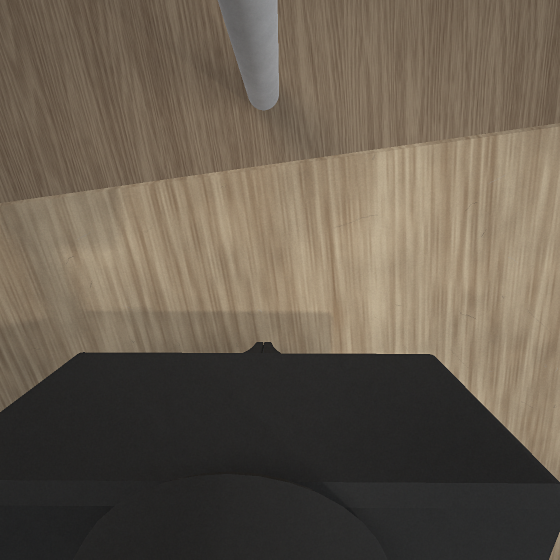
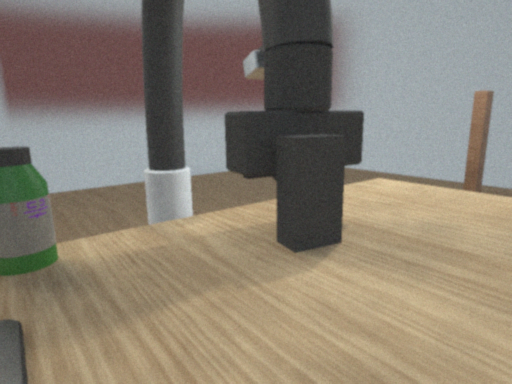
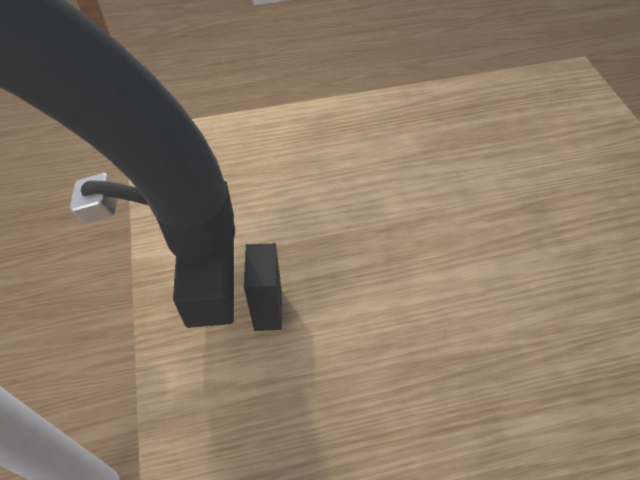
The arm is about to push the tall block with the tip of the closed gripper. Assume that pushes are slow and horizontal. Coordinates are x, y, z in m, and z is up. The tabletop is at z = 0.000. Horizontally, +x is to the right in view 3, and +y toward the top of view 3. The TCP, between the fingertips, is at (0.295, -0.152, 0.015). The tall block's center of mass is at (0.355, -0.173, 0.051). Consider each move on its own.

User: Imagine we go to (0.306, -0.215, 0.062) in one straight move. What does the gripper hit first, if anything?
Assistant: Nothing

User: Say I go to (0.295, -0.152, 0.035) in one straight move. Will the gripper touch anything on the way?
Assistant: No
